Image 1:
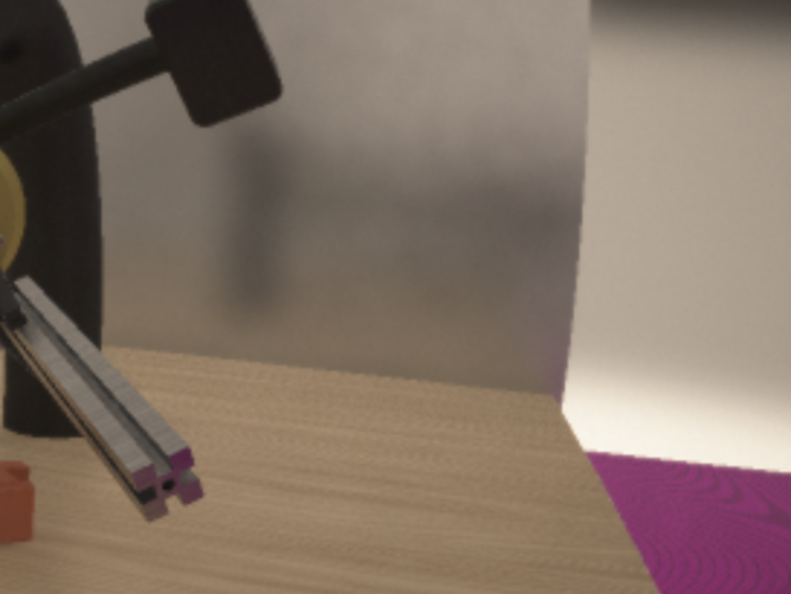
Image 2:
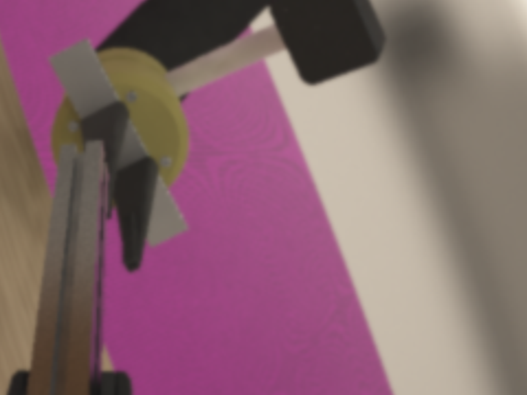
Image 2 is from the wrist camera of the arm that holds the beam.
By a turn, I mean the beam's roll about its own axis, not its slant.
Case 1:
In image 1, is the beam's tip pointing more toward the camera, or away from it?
toward
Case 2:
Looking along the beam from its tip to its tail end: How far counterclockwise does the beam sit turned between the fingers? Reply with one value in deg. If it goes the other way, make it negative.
-9
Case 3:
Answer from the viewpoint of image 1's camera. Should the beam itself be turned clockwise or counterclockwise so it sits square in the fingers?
counterclockwise
